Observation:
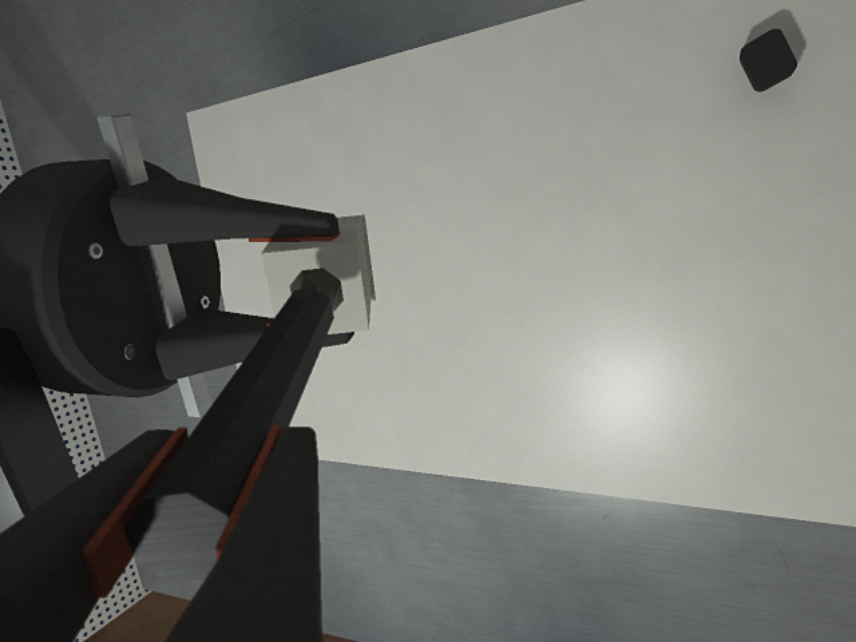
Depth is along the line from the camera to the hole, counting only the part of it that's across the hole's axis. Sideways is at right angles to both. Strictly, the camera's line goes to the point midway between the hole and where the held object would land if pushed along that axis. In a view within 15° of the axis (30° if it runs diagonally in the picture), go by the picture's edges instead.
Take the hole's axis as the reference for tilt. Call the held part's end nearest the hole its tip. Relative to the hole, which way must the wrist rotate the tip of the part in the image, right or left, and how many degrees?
Left, 4.0 degrees

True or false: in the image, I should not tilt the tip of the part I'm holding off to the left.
False

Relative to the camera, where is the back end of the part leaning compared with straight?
Toward the camera

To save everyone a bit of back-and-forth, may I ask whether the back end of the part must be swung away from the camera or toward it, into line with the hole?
Away
